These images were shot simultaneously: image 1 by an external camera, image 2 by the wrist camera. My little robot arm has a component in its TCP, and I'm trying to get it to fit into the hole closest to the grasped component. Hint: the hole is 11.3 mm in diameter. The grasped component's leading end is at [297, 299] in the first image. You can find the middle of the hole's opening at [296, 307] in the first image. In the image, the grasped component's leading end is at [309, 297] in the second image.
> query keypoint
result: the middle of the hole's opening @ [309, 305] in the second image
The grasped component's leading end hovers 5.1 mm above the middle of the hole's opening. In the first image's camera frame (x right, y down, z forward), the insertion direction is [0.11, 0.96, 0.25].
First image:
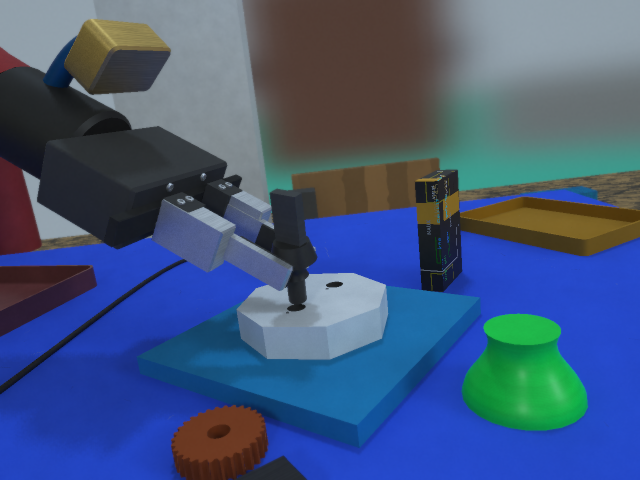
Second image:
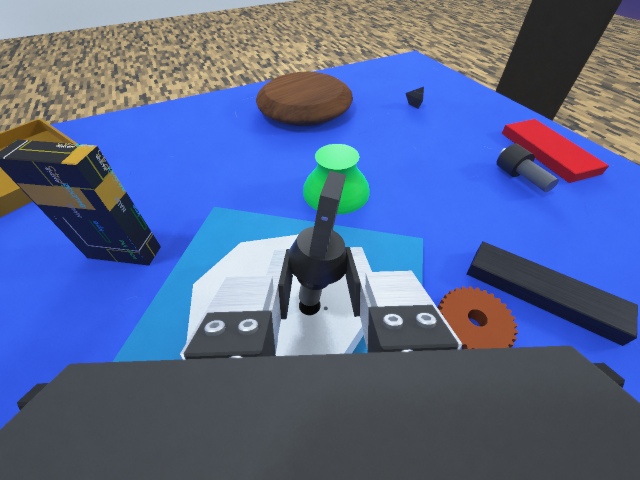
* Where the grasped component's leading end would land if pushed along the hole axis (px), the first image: [299, 307]
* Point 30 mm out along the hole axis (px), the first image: [290, 259]
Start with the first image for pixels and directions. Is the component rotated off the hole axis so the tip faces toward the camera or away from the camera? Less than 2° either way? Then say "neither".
Away
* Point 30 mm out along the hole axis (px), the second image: [306, 271]
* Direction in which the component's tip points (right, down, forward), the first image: [0.08, 0.90, 0.44]
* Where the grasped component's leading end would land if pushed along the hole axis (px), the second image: [309, 302]
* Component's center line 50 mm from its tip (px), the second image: [325, 222]
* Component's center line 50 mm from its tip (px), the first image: [289, 222]
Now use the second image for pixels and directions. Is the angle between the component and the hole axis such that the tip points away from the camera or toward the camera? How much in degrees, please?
Toward, 5°
